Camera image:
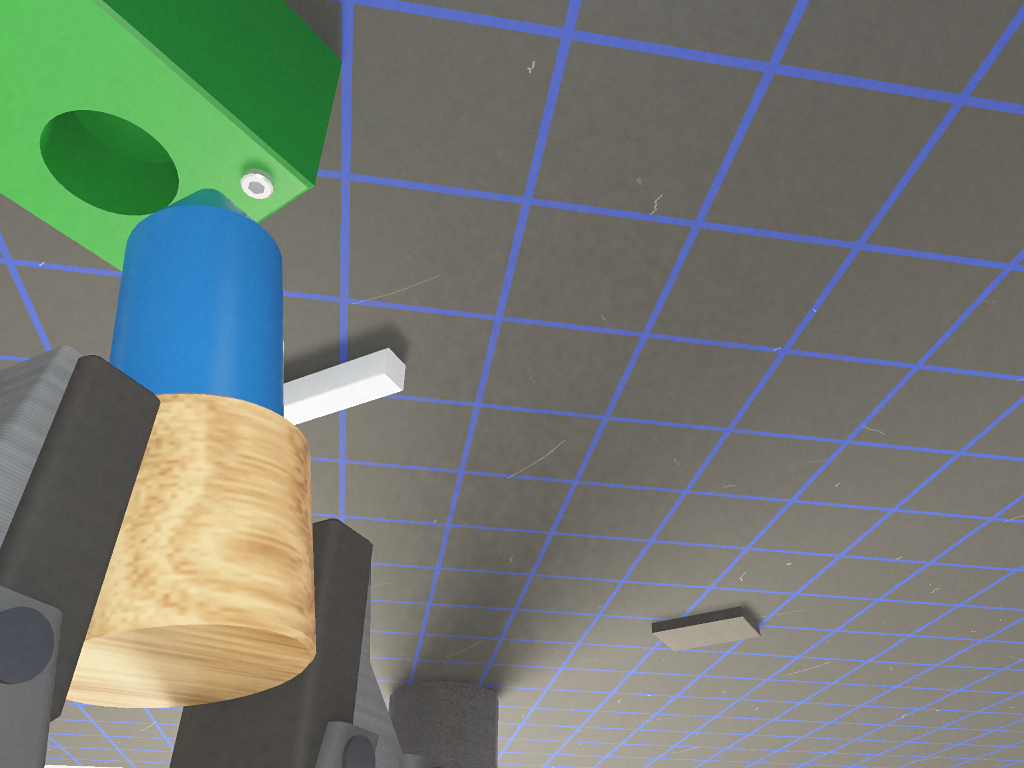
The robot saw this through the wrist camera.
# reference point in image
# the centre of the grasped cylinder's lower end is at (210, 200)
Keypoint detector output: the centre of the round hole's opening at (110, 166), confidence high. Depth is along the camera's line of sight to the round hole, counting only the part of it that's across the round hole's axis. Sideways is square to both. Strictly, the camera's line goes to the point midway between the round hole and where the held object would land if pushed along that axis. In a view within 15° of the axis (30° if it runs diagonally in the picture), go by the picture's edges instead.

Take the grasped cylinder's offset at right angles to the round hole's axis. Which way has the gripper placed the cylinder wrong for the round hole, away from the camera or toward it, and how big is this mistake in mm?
Toward the camera, 14.6 mm.
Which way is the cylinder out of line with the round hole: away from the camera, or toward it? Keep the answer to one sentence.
It is out of line toward the camera.
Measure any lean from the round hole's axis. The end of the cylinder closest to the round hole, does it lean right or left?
It leans left.
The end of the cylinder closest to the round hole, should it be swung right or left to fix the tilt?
It should be swung right.
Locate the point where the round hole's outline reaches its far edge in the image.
(96, 207)
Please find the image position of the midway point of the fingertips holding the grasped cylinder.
(195, 482)
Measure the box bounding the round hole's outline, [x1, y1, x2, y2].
[40, 110, 178, 215]
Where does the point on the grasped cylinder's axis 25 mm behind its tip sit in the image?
(200, 359)
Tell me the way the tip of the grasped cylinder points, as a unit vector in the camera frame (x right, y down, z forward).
[-0.17, -0.81, 0.56]
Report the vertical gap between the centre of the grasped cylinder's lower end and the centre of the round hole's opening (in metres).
0.0133
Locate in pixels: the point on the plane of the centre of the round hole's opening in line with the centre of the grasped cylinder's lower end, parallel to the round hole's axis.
(232, 134)
